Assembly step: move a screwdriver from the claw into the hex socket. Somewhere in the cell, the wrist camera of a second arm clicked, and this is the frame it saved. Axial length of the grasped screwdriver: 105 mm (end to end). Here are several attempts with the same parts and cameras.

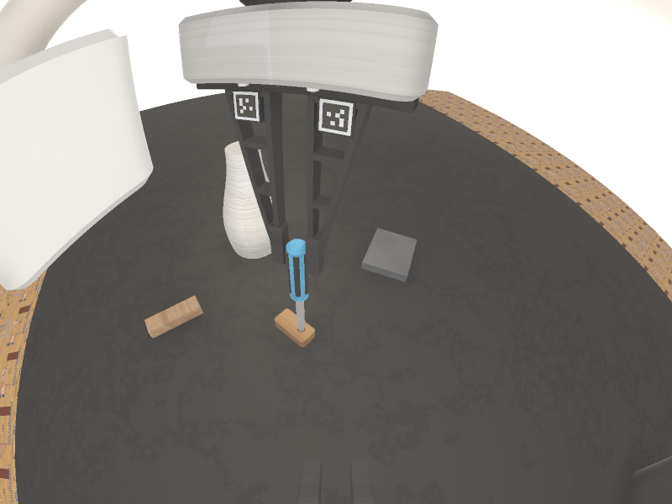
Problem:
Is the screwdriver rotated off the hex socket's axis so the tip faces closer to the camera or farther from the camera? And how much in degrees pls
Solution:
0°
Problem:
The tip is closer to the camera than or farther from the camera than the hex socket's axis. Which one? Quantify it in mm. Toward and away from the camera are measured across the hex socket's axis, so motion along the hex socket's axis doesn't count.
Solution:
0.0 mm
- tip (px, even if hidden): (301, 328)
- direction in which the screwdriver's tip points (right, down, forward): [-0.06, 0.72, 0.69]
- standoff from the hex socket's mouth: 0.8 mm

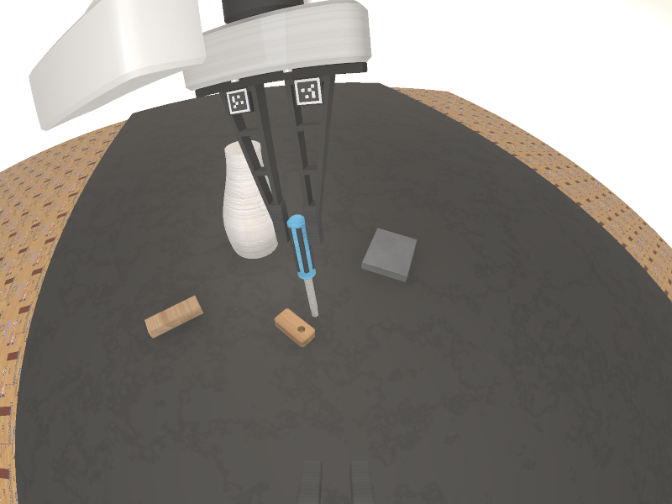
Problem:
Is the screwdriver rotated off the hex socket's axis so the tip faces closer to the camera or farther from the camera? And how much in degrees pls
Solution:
closer, 9°
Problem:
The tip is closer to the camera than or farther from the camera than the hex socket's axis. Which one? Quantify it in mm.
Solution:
farther, 14.8 mm
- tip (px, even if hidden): (315, 314)
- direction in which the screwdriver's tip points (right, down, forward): [0.09, 0.81, 0.59]
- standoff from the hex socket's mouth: 0.7 mm

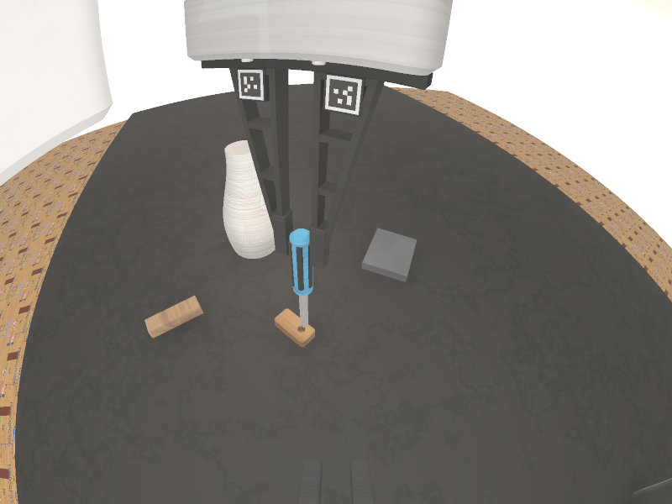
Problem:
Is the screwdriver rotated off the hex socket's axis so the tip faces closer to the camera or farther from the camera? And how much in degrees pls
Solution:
0°
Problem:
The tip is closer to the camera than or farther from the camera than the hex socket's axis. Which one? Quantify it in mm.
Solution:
closer, 3.0 mm
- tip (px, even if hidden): (304, 324)
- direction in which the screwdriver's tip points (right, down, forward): [-0.06, 0.72, 0.69]
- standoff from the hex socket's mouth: 12.2 mm

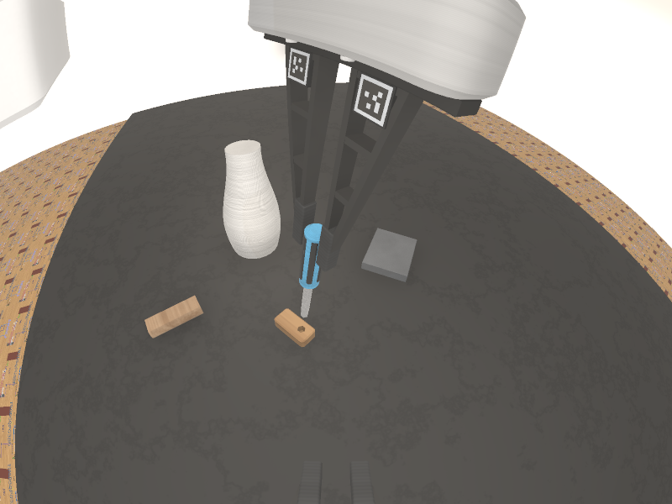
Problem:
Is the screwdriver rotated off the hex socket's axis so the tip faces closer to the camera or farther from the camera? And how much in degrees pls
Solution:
farther, 5°
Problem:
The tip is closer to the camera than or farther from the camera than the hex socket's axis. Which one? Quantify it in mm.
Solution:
farther, 2.8 mm
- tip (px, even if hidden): (304, 314)
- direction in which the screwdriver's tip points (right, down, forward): [-0.16, 0.65, 0.74]
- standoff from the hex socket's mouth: 19.3 mm

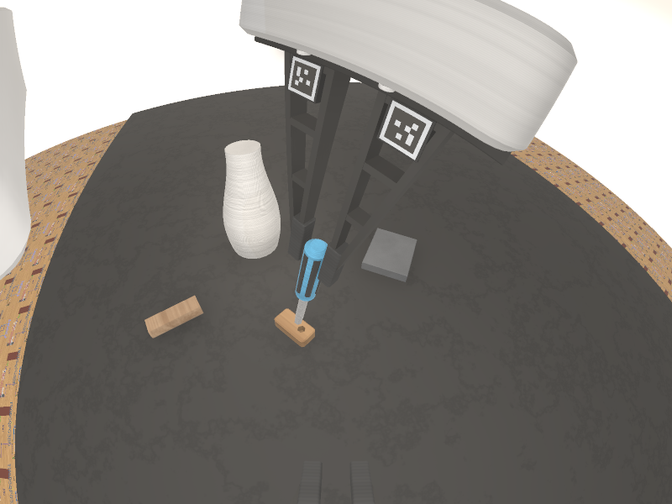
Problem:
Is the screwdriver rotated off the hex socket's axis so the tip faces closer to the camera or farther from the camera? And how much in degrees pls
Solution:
farther, 9°
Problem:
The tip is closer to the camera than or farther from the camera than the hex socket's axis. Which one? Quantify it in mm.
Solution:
closer, 2.9 mm
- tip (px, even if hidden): (298, 321)
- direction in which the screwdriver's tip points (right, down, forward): [-0.21, 0.61, 0.77]
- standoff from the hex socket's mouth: 17.8 mm

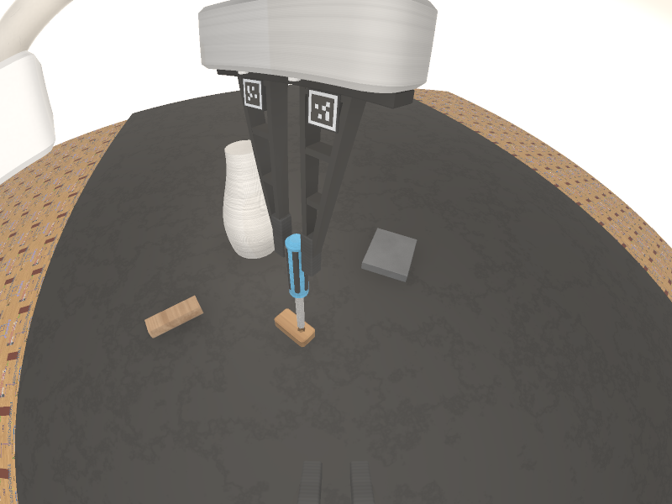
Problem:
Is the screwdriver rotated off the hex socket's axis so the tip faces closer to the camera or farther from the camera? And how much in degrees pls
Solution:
0°
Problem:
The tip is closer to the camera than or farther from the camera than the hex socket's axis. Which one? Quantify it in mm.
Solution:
0.0 mm
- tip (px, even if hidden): (301, 325)
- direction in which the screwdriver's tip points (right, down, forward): [-0.06, 0.72, 0.69]
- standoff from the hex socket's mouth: 5.5 mm

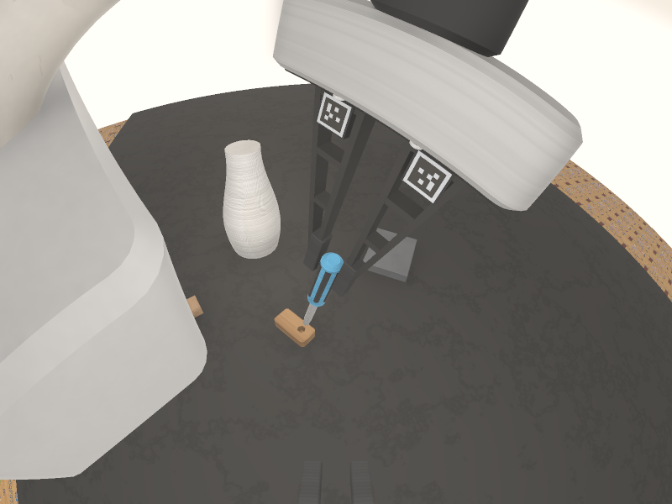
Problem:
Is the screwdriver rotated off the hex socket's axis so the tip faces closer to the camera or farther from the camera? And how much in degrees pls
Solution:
farther, 11°
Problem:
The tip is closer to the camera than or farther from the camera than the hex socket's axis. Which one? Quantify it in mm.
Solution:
farther, 5.0 mm
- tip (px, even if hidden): (306, 322)
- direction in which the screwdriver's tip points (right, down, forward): [-0.25, 0.58, 0.78]
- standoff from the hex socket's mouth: 2.6 mm

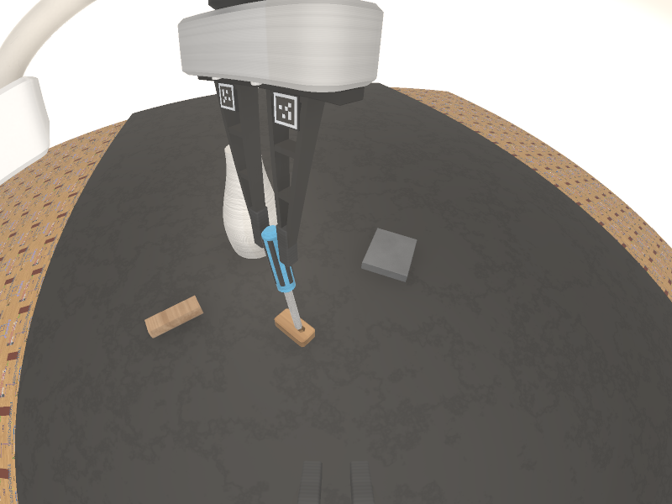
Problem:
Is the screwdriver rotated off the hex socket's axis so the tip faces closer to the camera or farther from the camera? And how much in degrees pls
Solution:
closer, 9°
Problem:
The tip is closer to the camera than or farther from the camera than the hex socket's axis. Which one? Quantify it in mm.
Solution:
closer, 0.1 mm
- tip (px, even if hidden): (298, 327)
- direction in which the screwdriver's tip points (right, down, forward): [0.10, 0.80, 0.59]
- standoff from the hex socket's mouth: 3.8 mm
